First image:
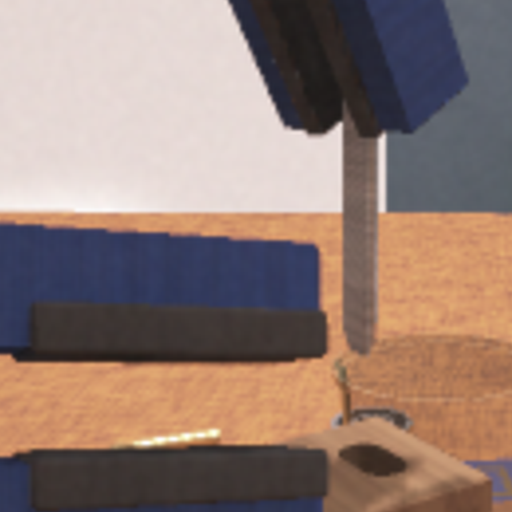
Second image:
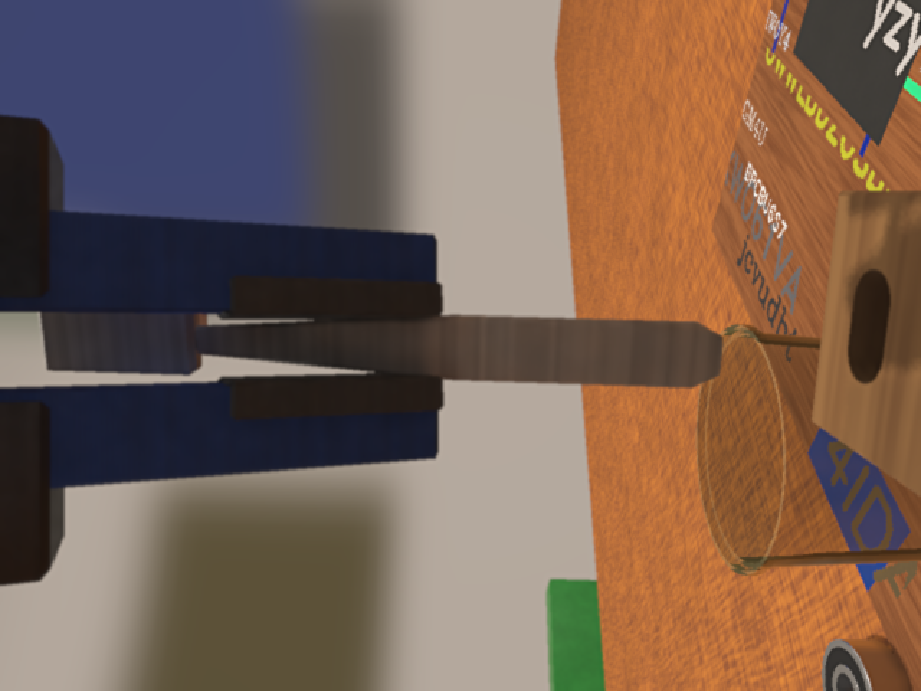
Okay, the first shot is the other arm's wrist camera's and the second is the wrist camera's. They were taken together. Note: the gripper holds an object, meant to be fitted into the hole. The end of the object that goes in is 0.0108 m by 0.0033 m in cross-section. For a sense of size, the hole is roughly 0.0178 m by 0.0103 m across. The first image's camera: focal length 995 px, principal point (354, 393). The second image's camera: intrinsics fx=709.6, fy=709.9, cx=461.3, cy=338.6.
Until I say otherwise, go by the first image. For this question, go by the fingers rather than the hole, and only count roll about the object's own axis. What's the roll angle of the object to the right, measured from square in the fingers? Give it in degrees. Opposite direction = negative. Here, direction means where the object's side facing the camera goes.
-14
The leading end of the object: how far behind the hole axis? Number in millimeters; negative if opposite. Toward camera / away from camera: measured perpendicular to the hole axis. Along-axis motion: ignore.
4.7
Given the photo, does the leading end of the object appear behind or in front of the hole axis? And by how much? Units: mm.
4.7 mm behind
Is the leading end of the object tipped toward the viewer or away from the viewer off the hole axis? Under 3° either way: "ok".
ok
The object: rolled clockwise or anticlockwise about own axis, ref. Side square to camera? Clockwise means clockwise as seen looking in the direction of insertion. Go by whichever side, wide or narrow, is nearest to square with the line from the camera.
anticlockwise
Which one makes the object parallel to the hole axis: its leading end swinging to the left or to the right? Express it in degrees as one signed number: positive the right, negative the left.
2
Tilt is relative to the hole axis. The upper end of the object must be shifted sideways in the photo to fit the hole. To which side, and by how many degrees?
Left, 2°
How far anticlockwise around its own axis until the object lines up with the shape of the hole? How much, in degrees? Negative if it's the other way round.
2
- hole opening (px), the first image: (372, 459)
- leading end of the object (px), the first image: (359, 352)
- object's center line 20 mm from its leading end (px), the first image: (359, 255)
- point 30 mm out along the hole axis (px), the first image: (370, 320)
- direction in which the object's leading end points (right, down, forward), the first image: [0.00, 0.94, 0.33]
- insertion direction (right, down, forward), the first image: [0.02, 0.94, 0.35]
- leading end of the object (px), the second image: (719, 355)
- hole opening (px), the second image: (868, 327)
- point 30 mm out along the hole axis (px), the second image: (672, 323)
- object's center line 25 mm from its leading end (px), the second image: (559, 351)
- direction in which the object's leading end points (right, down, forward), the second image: [1.00, 0.03, -0.06]
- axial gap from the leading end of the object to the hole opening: 22.0 mm
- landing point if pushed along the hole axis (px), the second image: (861, 359)
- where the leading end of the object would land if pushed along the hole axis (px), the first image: (361, 450)
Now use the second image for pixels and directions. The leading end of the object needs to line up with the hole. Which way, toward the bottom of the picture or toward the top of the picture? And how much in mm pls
5.0 mm up
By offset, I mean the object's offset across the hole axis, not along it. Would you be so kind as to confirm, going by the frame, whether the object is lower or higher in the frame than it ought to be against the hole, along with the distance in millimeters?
Lower, 5.0 mm
